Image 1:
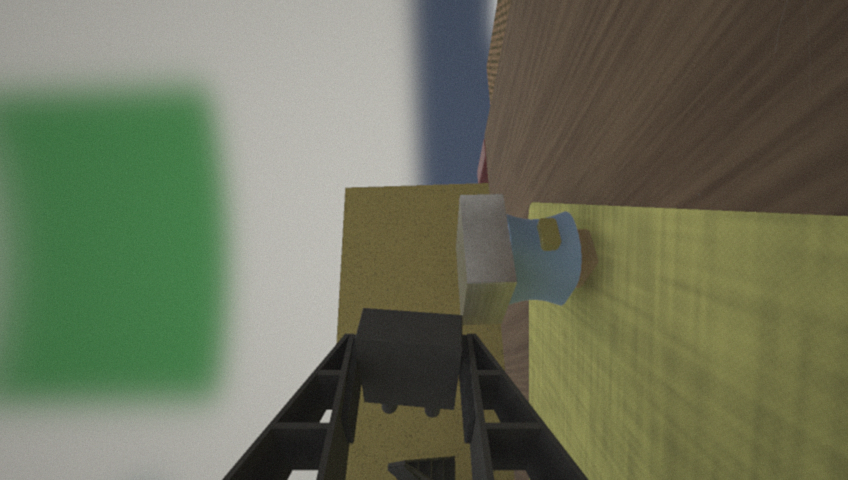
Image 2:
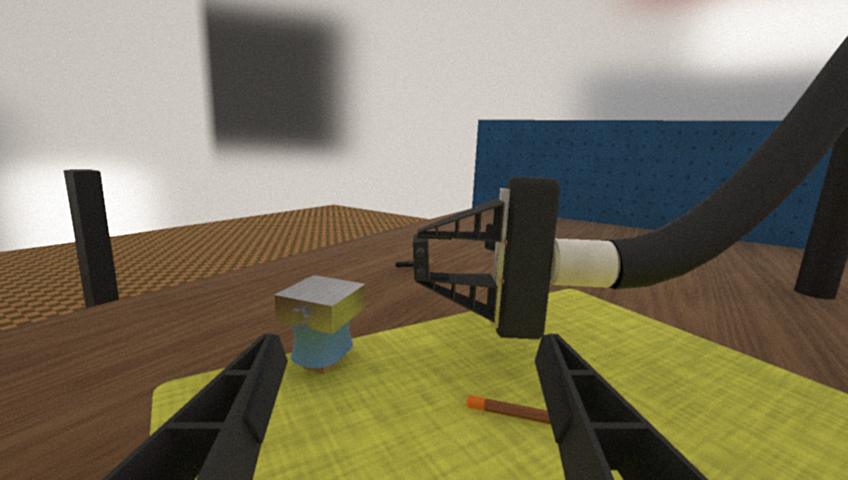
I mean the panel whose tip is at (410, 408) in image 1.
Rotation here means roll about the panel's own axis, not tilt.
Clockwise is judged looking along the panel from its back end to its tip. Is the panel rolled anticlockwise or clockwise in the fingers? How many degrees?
5° clockwise

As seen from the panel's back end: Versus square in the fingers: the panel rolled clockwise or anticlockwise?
clockwise

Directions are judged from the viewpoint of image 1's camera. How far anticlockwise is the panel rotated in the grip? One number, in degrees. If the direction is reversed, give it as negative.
-5

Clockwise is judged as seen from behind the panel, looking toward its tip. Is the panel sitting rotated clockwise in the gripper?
yes
